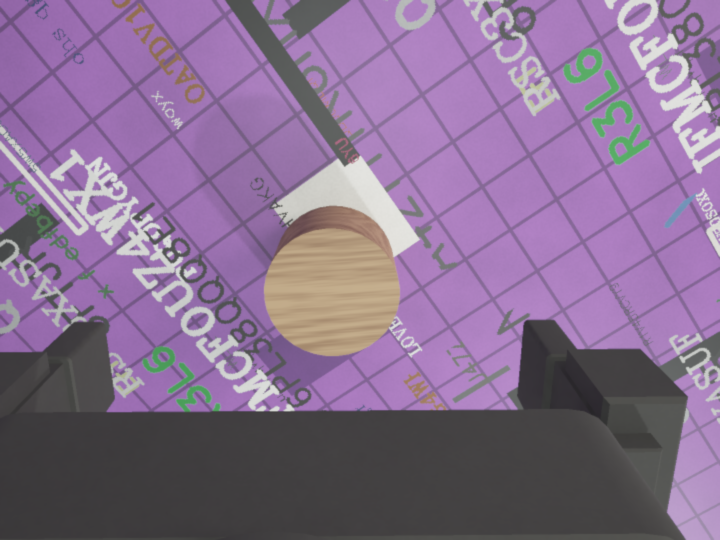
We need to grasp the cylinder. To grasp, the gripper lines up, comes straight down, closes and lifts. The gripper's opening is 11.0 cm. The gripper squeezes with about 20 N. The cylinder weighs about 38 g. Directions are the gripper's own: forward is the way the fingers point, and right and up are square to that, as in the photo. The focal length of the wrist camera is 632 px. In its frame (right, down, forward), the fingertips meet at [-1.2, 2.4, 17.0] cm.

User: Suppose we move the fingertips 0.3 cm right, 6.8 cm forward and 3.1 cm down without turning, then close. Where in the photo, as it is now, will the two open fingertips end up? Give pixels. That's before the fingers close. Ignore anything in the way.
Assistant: [191, 355] and [475, 354]

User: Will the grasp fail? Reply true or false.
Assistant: true

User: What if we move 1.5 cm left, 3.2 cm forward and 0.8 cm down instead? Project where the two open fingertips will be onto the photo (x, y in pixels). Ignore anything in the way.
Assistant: [102, 340] and [445, 338]

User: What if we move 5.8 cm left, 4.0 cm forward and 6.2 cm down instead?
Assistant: [10, 468] and [317, 466]

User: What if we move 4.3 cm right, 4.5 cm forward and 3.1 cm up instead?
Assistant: [282, 210] and [623, 209]
